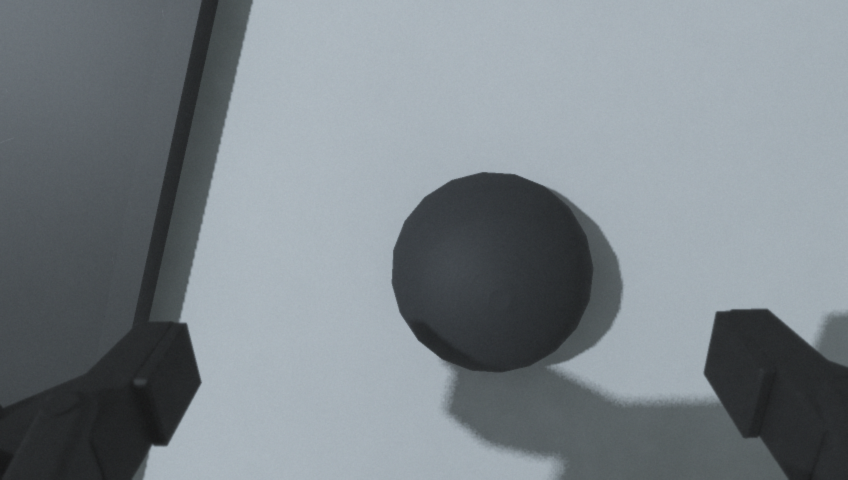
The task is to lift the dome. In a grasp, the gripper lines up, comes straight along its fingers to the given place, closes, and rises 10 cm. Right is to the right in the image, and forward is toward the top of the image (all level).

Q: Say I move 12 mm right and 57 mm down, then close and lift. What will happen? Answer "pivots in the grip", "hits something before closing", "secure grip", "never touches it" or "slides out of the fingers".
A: secure grip
